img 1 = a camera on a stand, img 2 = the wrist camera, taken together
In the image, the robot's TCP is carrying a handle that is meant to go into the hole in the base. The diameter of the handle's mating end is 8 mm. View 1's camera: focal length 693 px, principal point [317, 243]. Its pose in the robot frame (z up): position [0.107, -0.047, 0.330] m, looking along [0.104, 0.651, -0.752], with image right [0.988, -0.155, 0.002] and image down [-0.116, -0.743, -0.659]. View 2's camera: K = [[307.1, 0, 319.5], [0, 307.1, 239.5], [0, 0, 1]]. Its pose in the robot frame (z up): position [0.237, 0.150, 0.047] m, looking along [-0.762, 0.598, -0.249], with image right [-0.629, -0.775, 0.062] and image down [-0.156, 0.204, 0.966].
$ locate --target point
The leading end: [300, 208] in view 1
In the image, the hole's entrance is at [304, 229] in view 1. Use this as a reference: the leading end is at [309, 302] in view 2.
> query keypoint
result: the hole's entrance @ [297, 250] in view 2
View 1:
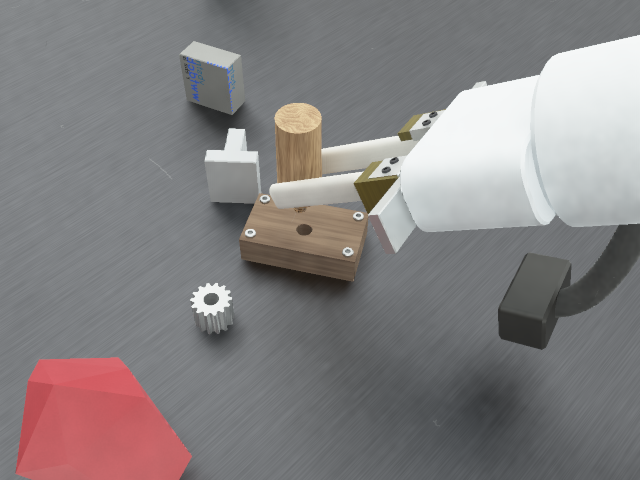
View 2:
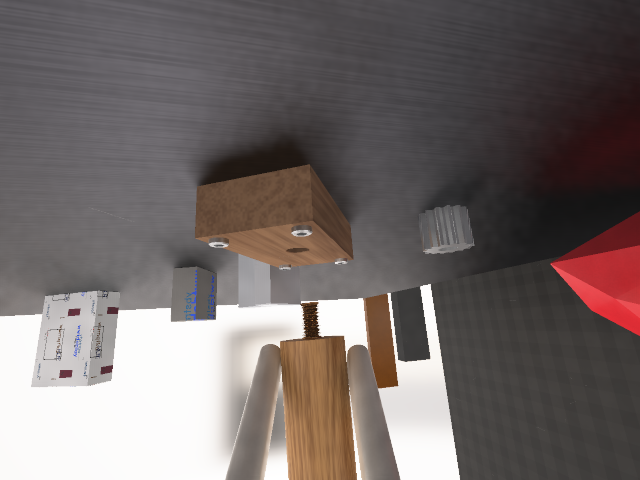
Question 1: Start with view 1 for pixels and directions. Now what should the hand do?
Shift the handle 2.1 mm to the right and 3.1 mm further from the camera. Then slide it straight in.
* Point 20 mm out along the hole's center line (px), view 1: [303, 206]
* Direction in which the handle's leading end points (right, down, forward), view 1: [0.00, 0.64, 0.77]
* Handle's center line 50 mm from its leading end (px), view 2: [320, 444]
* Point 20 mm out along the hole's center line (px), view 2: [299, 298]
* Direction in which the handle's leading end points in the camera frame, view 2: [-0.09, -0.96, 0.26]
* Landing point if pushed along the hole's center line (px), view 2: [306, 250]
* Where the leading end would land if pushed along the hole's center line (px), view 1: [300, 233]

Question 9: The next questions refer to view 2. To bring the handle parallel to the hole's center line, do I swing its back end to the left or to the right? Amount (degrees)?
Left, 1°
